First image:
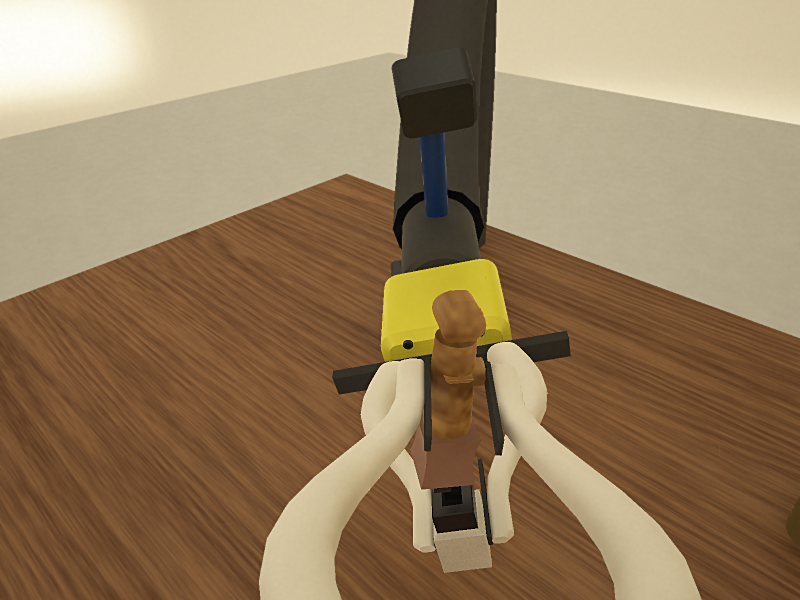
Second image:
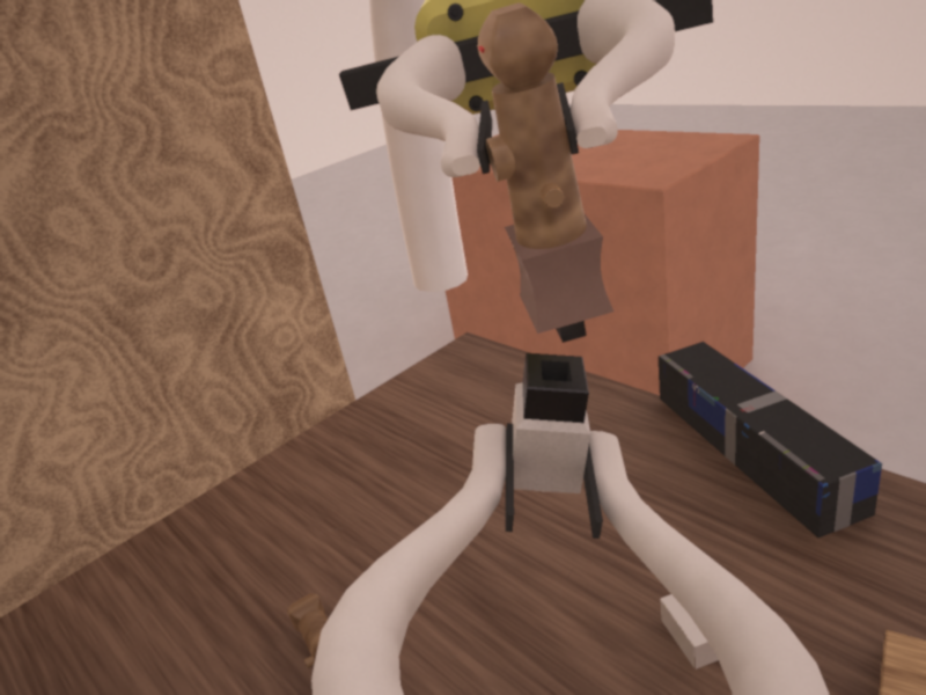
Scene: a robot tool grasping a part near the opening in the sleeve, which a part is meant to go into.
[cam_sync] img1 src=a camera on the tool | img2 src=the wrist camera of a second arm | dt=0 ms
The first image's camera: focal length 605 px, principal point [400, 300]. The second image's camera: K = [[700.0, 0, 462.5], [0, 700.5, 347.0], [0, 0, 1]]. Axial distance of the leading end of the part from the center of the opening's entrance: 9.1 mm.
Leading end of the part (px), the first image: [439, 484]
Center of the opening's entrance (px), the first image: [451, 494]
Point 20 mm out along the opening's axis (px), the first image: [439, 453]
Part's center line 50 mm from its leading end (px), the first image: [454, 355]
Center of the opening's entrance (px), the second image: [556, 370]
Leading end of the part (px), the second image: [570, 331]
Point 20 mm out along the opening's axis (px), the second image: [566, 293]
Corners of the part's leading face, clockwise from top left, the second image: [553, 326], [577, 319], [586, 336], [562, 343]
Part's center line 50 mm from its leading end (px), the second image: [529, 116]
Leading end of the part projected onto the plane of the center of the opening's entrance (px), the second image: [565, 365]
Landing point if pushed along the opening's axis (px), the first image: [445, 502]
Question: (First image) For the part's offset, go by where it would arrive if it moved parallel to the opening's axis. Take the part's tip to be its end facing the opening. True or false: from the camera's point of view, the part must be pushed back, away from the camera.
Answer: True
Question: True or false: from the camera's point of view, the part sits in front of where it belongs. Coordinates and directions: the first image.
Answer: True
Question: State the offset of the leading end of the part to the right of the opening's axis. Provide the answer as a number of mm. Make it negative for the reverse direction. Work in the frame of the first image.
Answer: -2.8
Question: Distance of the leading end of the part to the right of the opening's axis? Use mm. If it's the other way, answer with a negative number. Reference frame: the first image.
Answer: -2.8
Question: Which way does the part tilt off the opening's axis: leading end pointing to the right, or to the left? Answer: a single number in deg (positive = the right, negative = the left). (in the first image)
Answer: -17
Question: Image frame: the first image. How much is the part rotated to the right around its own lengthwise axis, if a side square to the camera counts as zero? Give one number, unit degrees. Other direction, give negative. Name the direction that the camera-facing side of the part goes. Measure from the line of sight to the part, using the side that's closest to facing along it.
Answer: 18
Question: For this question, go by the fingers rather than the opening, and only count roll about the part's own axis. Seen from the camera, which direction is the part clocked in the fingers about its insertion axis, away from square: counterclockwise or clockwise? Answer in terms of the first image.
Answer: counterclockwise
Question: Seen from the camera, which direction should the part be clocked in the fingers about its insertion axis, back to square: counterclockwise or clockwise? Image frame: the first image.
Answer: clockwise
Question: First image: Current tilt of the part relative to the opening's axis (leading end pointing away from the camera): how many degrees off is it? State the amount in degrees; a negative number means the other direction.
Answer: -1
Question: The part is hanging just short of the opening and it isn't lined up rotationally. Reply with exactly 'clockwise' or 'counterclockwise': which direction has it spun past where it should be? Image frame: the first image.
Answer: counterclockwise
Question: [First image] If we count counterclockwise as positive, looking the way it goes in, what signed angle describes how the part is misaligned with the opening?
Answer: 11°
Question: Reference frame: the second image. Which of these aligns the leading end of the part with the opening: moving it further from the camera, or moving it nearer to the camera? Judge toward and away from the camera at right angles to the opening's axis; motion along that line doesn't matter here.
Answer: Nearer
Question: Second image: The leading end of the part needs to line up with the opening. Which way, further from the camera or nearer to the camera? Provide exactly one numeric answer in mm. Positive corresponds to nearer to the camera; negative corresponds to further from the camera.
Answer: 3.1
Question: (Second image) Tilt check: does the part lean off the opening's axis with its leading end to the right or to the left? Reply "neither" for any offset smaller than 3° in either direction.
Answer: Right
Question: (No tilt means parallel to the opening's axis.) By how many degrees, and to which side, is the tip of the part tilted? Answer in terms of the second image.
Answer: 15° to the right
